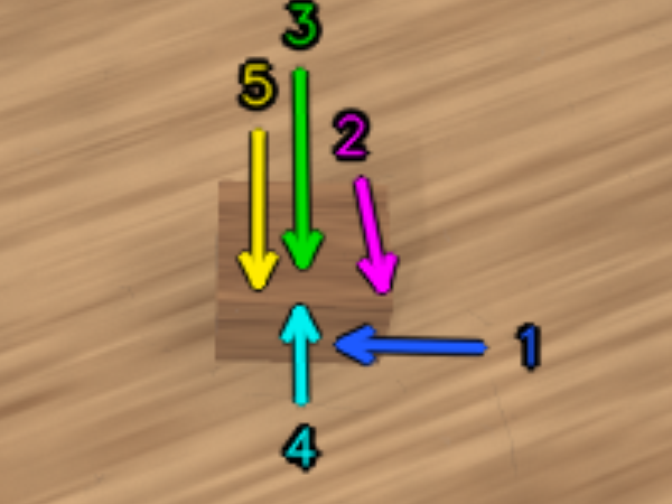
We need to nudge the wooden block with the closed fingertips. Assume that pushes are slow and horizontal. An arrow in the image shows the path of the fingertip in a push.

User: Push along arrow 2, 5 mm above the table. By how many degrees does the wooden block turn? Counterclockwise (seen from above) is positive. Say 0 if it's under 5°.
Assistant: -45
